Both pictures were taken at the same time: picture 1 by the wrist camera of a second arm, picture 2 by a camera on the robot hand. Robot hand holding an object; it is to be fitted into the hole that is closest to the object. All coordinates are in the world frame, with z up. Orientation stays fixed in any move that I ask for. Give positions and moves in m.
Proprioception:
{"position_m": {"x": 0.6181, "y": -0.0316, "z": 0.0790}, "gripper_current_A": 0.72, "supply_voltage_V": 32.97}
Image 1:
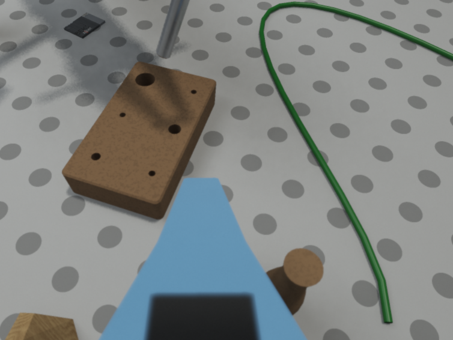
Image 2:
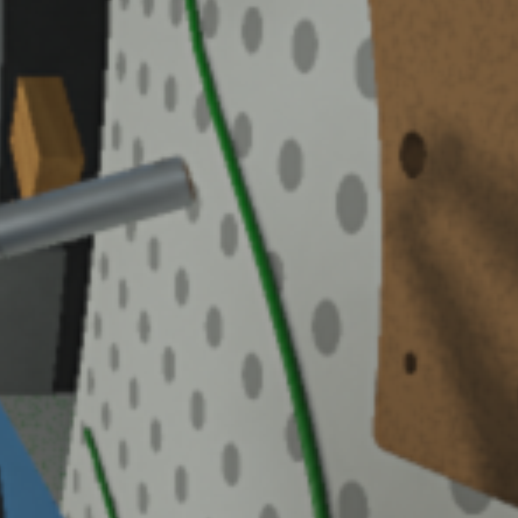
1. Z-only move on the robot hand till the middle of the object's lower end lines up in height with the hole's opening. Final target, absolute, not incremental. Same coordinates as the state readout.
{"x": 0.6181, "y": -0.0316, "z": 0.0281}

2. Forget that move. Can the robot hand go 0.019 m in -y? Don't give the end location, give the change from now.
{"x": 0.0000, "y": -0.0190, "z": 0.0000}
